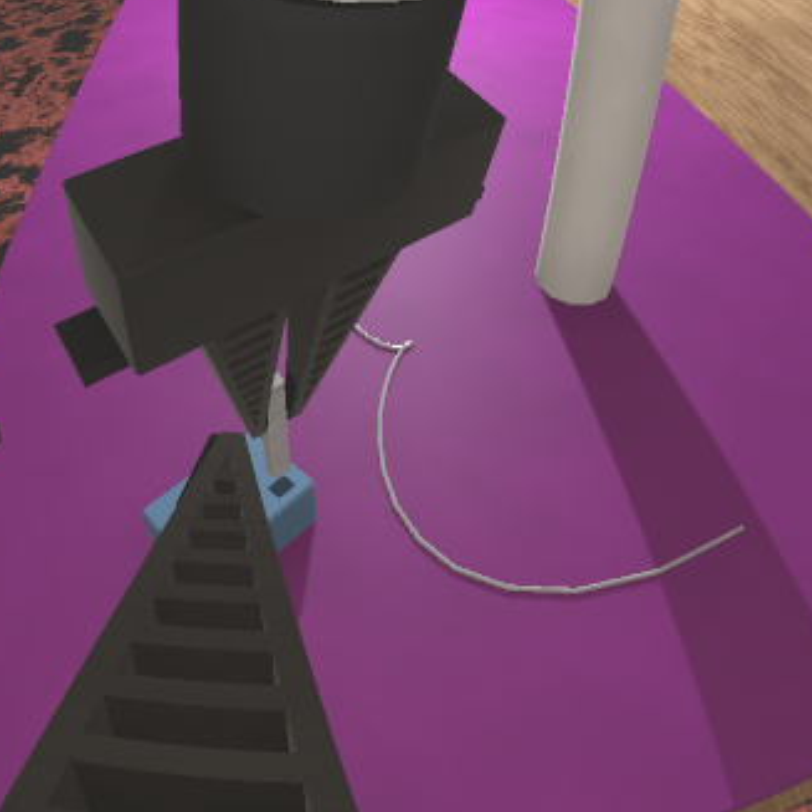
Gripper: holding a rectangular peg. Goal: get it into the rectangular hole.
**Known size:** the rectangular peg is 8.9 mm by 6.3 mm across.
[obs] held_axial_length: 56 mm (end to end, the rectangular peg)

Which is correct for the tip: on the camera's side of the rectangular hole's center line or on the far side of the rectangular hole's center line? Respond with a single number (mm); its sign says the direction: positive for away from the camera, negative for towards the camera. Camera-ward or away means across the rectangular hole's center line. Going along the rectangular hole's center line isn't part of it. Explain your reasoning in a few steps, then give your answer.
Tip at (278, 469), rectangular hole at (281, 486)
Gap along the axis ≈ 13.5 mm
Pushed straight in, it lands at (280, 487)
Its miss has a component of 0.8 px towards the camera
Scale that way ≈ 1.85 px/mm
Offset = 0.8 / 1.85 = 0.4 mm
Final answer: -0.4
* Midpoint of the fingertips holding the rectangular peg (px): (274, 422)
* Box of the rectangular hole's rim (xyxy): [267, 475, 296, 498]
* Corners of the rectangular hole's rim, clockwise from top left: (267, 488), (283, 475), (296, 484), (279, 498)
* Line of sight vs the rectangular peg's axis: 35°
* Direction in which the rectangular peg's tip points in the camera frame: [-0.03, 0.76, 0.65]
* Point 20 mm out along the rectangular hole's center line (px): (278, 459)
